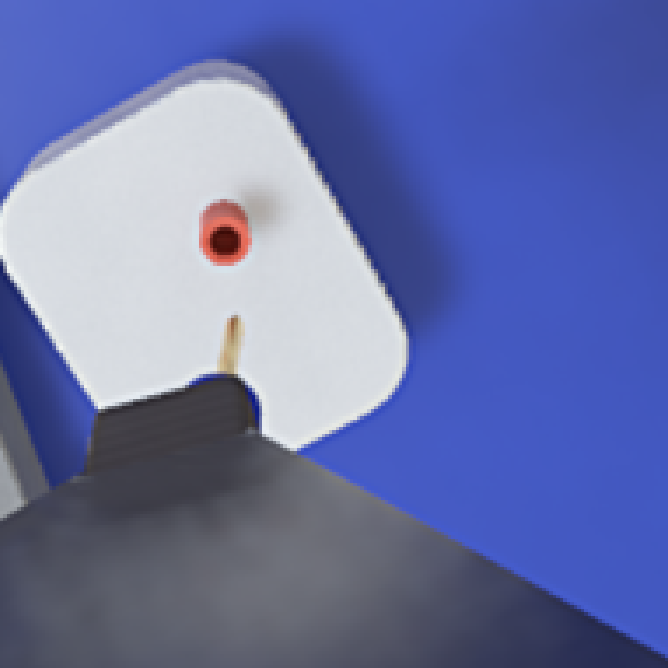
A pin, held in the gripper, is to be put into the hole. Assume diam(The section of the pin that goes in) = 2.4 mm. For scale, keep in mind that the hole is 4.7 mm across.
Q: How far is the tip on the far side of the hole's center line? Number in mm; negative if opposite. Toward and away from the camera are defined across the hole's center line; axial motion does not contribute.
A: 3

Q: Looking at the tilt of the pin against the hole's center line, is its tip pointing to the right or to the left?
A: Right

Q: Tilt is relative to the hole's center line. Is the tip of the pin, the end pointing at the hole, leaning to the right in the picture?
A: Yes
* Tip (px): (236,315)
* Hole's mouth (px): (225,241)
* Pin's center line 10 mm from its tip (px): (230,348)
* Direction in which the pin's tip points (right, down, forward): [0.11, -0.21, 0.97]
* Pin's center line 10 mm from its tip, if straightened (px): (240,349)
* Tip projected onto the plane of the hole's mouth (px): (231,261)
